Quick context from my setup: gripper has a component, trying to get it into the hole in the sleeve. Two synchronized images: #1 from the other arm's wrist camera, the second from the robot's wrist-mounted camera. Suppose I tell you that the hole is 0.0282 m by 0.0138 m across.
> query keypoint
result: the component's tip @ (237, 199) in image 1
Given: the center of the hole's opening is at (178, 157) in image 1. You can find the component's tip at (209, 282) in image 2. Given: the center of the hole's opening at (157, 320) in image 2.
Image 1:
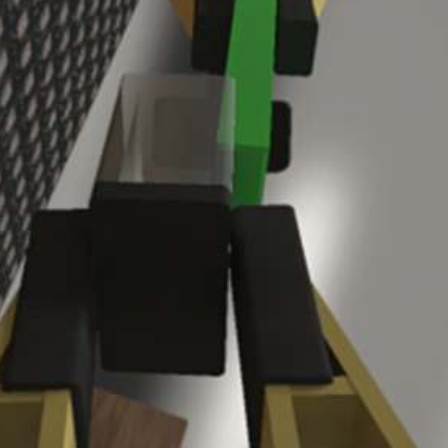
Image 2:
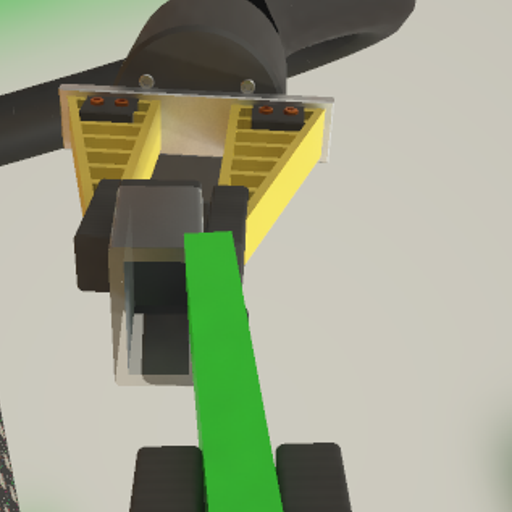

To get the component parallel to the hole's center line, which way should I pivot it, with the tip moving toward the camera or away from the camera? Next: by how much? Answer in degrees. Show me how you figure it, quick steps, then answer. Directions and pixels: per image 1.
Tip at (237, 199)
50 mm back along its center line: (248, 72)
If it were straight, that would be at (239, 78)
The difference has a component of 6.2 px toward the camera
At about 3.76 px/mm, that's 6.2 / 3.76 = 1.6 mm
Its rear end leans asin(1.6 / 50) = 2° that way, so its tip points away from the camera
=> Toward, 2 degrees
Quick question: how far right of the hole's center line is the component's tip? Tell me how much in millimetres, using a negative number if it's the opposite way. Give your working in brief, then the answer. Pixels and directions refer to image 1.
Tip at (237, 199), hole at (178, 157)
Gap along the axis ≈ 0.7 mm
Pushed straight in, it lands at (237, 202)
Its miss has a component of 61.5 px right
Scale that way ≈ 5.32 px/mm
Offset = 61.5 / 5.32 = 11.6 mm
=> 11.6
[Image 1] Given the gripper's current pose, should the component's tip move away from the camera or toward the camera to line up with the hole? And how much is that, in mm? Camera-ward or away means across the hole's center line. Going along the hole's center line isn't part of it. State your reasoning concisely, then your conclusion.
Tip at (237, 199), hole at (178, 157)
Gap along the axis ≈ 0.7 mm
Pushed straight in, it lands at (237, 202)
Its miss has a component of 40.2 px away from the camera
Scale that way ≈ 4.39 px/mm
Offset = 40.2 / 4.39 = 9.2 mm
=> Toward, 9.2 mm
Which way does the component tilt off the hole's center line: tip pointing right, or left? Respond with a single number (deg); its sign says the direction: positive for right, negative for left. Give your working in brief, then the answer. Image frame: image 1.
Tip at (237, 199)
50 mm back along its center line: (248, 72)
If it were straight, that would be at (239, 78)
The difference has a component of 8.3 px right
At about 4.21 px/mm, that's 8.3 / 4.21 = 2.0 mm
Its rear end leans asin(2.0 / 50) = 2° that way, so its tip points left
=> -2
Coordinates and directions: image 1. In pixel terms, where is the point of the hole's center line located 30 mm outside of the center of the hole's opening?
(188, 81)
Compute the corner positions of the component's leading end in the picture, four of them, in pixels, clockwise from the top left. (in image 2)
(188, 235), (226, 233), (228, 326), (193, 328)
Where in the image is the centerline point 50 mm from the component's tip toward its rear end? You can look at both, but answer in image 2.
(228, 429)
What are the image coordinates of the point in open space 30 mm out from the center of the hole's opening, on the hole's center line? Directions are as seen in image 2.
(153, 399)
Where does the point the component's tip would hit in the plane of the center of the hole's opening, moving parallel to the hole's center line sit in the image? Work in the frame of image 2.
(209, 281)
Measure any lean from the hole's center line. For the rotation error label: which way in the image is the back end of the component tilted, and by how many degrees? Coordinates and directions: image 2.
Right, 2°
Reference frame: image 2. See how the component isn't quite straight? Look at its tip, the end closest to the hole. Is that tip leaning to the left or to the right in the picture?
Left
